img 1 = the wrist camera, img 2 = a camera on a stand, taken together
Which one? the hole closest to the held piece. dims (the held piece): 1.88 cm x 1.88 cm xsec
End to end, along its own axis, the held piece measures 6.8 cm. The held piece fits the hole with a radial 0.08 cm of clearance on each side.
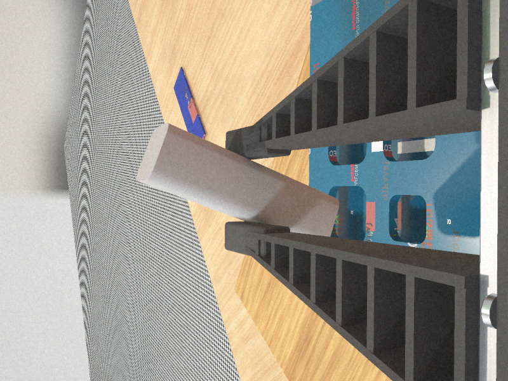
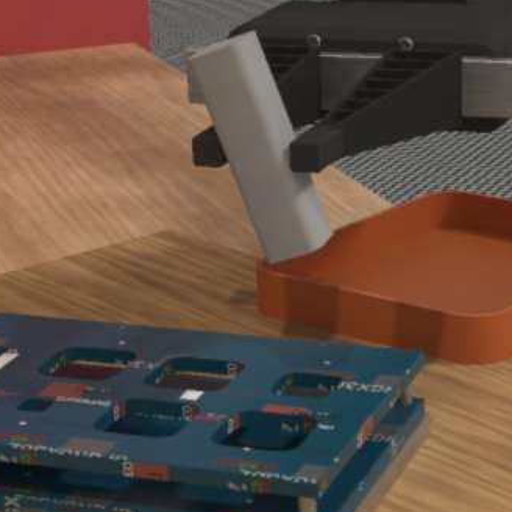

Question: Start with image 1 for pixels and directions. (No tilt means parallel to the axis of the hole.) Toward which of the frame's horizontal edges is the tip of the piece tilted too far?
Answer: Toward the bottom edge

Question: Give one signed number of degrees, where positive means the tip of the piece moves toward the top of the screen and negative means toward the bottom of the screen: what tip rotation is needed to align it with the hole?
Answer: 20

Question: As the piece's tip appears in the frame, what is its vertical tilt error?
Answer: Tip tilted down

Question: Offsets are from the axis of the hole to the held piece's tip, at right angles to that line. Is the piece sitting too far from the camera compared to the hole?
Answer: Yes

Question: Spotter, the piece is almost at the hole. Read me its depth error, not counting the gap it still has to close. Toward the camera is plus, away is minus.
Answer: -1 mm
